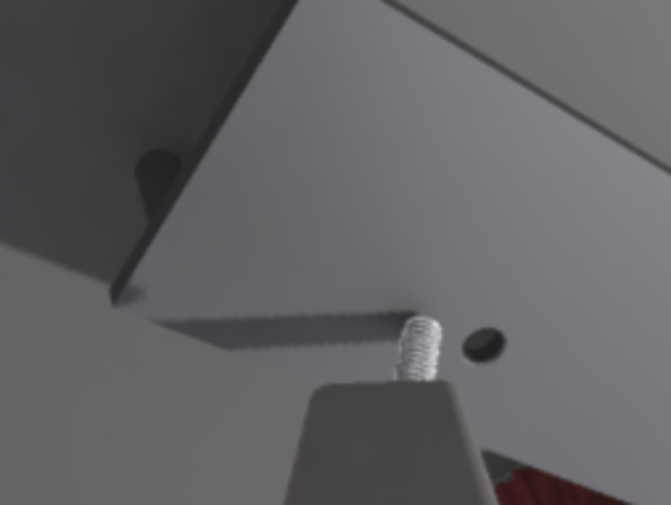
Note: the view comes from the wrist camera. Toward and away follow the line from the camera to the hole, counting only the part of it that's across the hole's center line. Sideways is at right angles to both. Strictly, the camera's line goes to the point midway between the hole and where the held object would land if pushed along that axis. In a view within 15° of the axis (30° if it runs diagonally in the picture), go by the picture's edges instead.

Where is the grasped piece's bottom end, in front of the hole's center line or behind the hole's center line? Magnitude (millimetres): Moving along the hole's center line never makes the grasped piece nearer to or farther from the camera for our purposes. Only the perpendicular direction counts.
In front, 6.5 mm
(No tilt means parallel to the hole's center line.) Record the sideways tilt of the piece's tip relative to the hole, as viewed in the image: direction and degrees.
Right, 20°
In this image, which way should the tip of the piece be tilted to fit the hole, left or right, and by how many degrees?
Left, 20 degrees
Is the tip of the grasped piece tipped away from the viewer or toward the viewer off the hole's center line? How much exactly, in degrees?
Away, 9°
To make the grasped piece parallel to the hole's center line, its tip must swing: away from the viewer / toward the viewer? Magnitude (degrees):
Toward, 9°
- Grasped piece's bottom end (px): [422, 330]
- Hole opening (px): [483, 347]
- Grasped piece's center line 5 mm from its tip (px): [416, 362]
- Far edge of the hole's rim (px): [490, 361]
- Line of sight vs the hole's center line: 43°
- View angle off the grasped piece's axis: 39°
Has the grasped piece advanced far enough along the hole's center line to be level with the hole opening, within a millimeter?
Yes
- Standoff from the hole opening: 0.8 mm
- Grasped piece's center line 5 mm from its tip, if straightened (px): [436, 361]
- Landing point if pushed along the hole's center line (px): [419, 325]
